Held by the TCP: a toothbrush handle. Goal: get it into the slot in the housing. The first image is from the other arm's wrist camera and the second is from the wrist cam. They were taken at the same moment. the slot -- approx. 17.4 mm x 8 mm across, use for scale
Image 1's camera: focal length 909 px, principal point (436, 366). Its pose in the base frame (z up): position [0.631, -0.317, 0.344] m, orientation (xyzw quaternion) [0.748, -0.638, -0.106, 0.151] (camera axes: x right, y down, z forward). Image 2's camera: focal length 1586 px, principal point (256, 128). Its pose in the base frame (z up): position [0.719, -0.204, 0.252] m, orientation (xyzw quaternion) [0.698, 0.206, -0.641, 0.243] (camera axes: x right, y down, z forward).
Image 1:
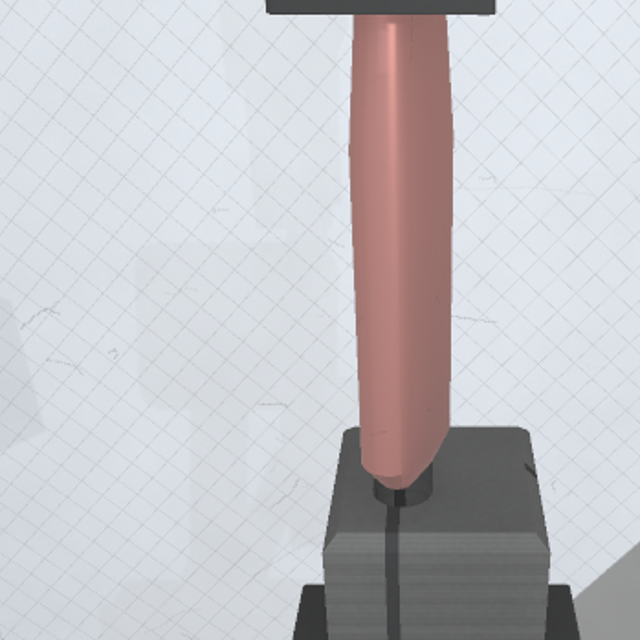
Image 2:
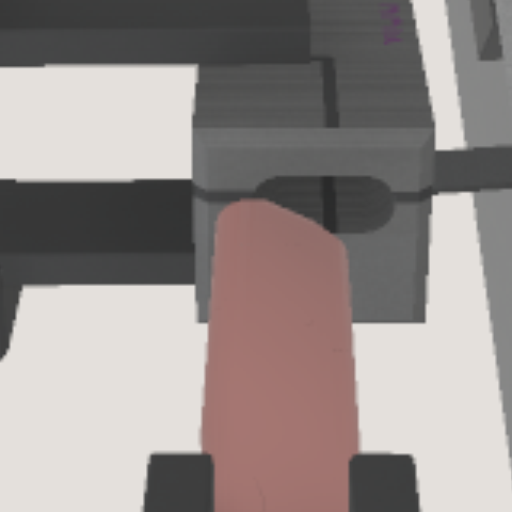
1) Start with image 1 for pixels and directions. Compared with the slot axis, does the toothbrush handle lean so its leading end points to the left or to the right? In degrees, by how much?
0 deg

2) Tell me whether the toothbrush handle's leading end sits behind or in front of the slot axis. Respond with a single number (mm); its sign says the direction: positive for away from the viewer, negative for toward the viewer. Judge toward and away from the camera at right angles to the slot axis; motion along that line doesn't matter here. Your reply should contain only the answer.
-4.9

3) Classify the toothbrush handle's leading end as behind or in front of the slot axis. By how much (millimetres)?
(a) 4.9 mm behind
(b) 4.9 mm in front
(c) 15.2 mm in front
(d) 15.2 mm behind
b

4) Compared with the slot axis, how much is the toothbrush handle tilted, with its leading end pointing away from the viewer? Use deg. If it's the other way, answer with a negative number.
0

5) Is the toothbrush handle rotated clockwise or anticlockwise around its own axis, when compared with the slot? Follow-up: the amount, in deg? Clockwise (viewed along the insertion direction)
Clockwise, 26 deg

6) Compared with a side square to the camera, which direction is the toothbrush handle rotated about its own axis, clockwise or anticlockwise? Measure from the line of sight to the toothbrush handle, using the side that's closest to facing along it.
Clockwise
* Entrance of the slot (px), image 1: (403, 469)
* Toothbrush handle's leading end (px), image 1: (407, 468)
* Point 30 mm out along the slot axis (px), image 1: (399, 262)
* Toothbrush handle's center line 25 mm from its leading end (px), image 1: (405, 290)
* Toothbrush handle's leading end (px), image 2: (282, 224)
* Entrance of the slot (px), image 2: (323, 204)
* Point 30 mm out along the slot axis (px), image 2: (330, 351)
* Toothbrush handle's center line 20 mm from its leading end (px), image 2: (281, 320)
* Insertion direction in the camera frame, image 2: [0.01, -0.46, 0.89]
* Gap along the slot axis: 3.4 mm
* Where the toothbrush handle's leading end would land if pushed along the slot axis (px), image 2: (282, 209)
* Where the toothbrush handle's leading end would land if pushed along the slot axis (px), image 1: (408, 490)
